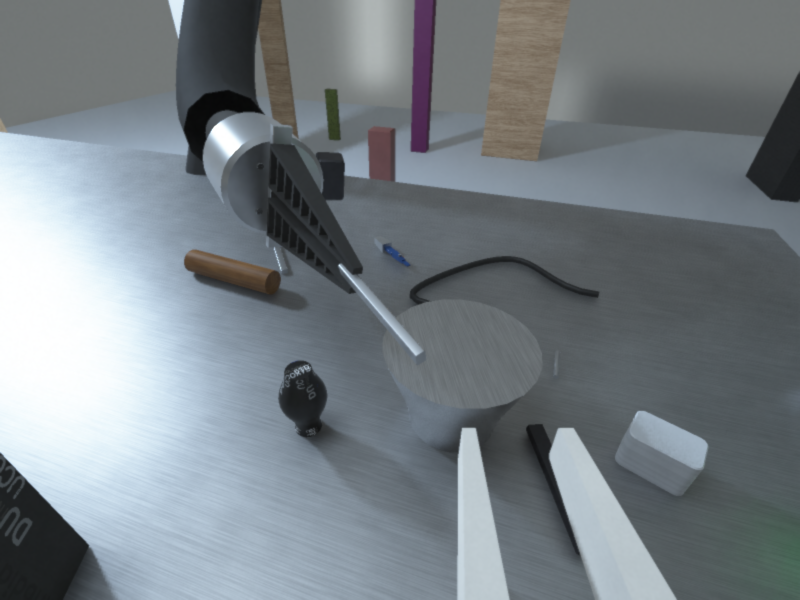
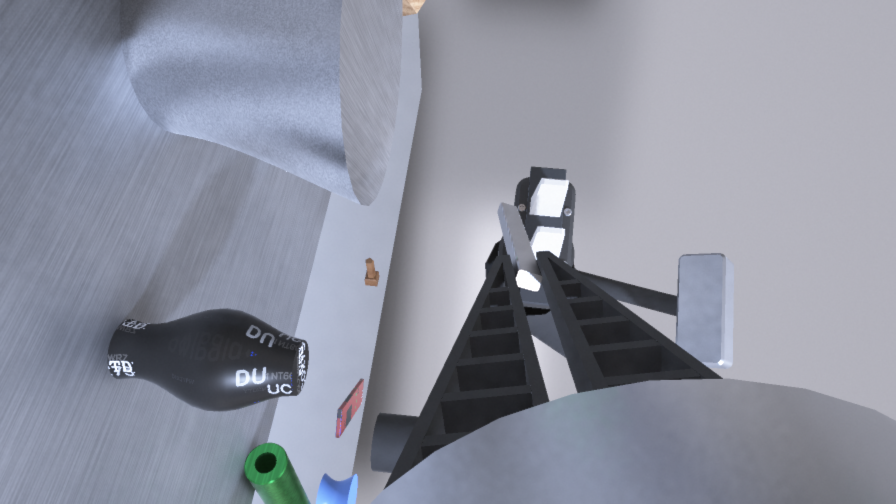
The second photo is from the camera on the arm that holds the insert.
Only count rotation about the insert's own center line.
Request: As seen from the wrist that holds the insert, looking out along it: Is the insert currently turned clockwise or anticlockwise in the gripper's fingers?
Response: clockwise
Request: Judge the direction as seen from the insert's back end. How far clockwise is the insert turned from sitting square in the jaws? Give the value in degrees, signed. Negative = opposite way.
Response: +23
